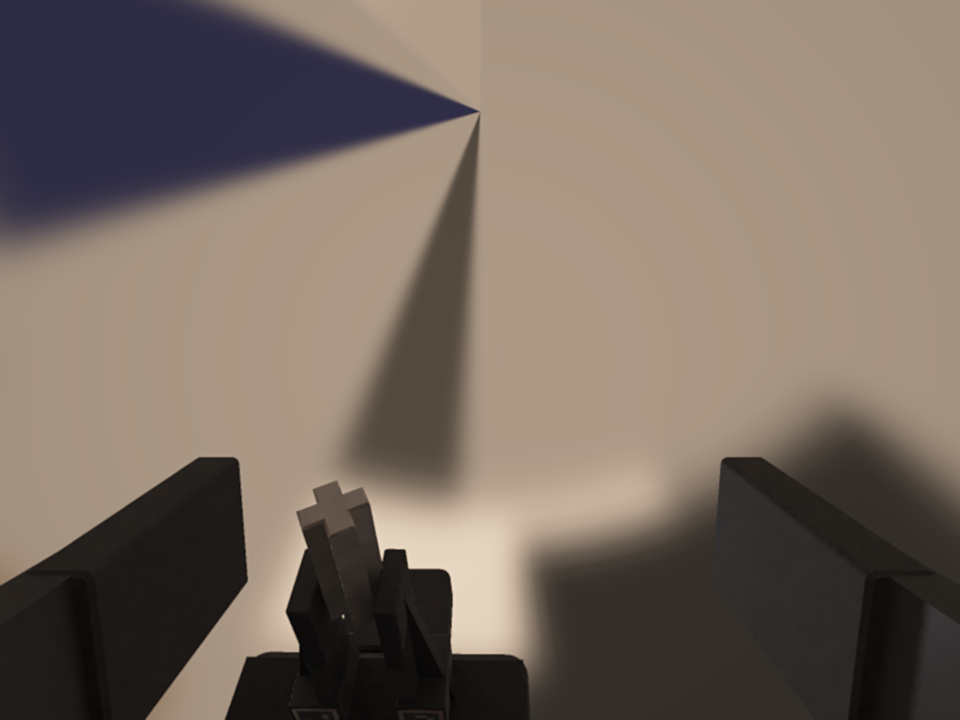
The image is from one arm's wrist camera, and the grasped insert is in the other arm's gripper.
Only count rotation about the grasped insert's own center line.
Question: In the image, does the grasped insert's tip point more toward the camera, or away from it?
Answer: toward

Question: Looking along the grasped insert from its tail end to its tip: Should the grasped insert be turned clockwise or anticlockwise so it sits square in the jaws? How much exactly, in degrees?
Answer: 28 degrees anticlockwise

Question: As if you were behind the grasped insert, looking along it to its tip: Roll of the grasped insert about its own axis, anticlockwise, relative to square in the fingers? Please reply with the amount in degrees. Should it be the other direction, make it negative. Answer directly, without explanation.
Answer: -28

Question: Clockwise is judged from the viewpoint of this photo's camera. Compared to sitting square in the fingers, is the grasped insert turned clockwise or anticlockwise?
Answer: anticlockwise
